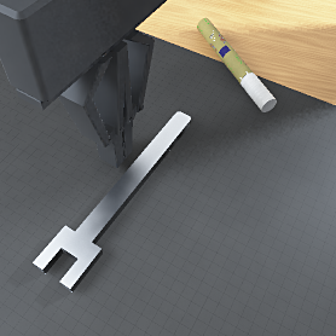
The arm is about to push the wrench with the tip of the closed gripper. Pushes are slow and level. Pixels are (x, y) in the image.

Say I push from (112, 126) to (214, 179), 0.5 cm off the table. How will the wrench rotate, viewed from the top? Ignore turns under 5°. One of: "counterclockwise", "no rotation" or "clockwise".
clockwise
